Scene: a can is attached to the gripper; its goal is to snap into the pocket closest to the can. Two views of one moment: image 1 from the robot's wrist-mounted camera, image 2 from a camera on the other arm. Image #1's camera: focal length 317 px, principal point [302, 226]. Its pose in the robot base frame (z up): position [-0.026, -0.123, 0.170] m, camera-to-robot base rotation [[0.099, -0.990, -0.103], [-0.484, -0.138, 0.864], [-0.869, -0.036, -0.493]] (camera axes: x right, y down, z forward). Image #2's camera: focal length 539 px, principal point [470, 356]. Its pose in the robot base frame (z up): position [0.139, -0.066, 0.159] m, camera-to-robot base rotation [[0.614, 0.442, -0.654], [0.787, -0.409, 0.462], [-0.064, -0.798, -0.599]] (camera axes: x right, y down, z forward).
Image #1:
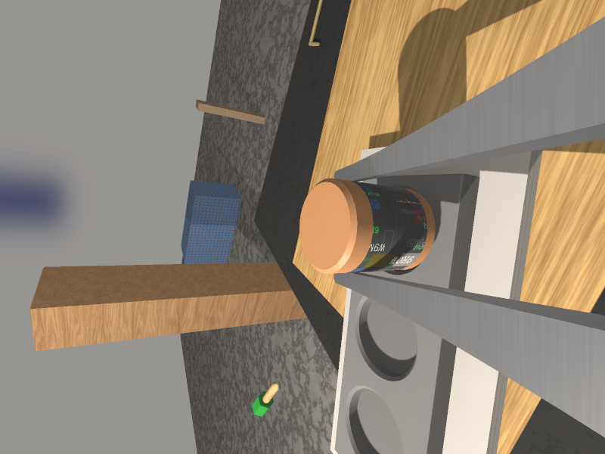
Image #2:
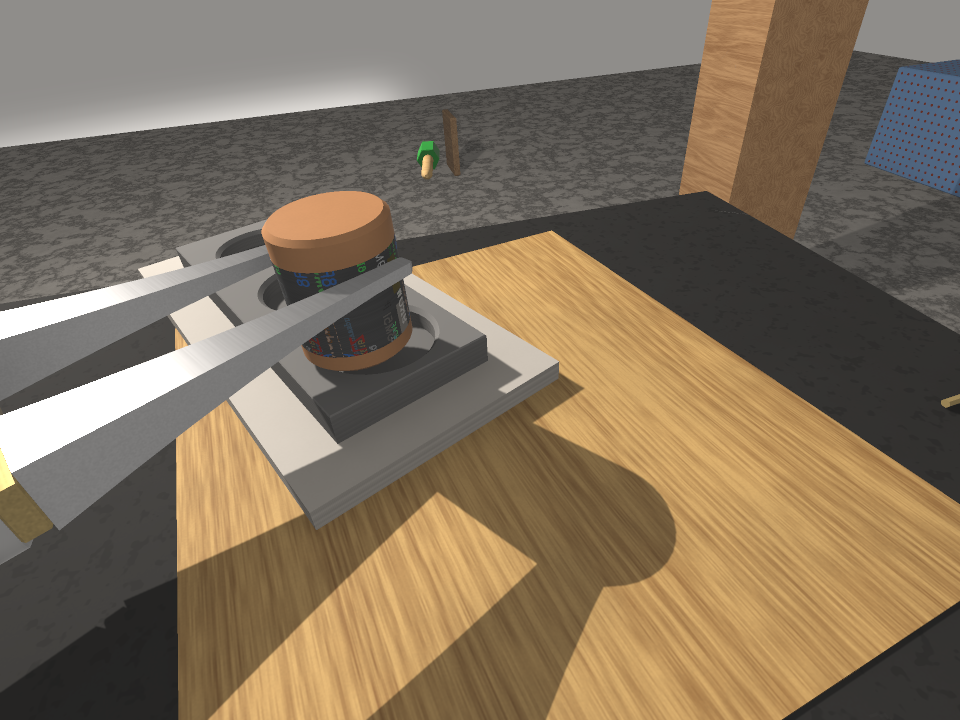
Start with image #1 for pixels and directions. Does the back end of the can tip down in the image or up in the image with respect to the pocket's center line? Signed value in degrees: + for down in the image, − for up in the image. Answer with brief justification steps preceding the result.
Leading end at [402, 229]
50 mm back along its center line: [331, 226]
If it were straight, that would be at [329, 225]
The difference has a component of 0.2 px down in the image
At about 2.06 px/mm, that's 0.2 / 2.06 = 0.1 mm
Its back end leans asin(0.1 / 50) = 0° that way
Answer: 0
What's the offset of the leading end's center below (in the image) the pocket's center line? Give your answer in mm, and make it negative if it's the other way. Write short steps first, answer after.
Leading end at [402, 229], pocket at [394, 229]
Gap along the axis ≈ 3.3 mm
Pushed straight in, it lands at [406, 229]
Its miss has a component of 1.0 px up in the image
Scale that way ≈ 1.71 px/mm
Offset = 1.0 / 1.71 = 0.6 mm
Answer: -0.6
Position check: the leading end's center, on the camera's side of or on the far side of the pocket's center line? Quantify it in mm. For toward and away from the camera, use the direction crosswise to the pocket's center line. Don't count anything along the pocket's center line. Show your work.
Image #1: leading end at [402, 229], pocket at [394, 229]
Image #2: leading end at [359, 339], pocket at [377, 335]
Let g be the gap along the axis, d the offset away from image #1's camera, and s the offset downward in image #1
s ≈ -0.6 mm
In image #1 it looks -4.3 mm out along the axis: 0.7 g + 0.72 d = -4.3
In image #2 it looks -7.8 mm across the axis (right is positive): 0.86 d - 0.5 s = -7.8
Solving: g = 3.5 mm, d = -9.4 mm
Answer: 9.4 mm to the camera's side
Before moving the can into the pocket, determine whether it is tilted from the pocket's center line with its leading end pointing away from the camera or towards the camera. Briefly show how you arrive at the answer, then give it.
If it were straight, the can would be seen about 43° from end-on
It's seen about 41° from end-on
Its back end leans 43 - 41 = 2° towards the camera, so its leading end points away from the camera
Answer: away
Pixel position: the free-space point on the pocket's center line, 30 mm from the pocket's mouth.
[354, 228]
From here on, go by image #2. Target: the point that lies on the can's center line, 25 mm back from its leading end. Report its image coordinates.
[345, 287]
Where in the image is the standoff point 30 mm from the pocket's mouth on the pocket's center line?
[364, 273]
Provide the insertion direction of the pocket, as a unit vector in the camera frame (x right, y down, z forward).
[0.06, 0.80, 0.60]
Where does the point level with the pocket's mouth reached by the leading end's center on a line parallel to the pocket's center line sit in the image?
[360, 345]
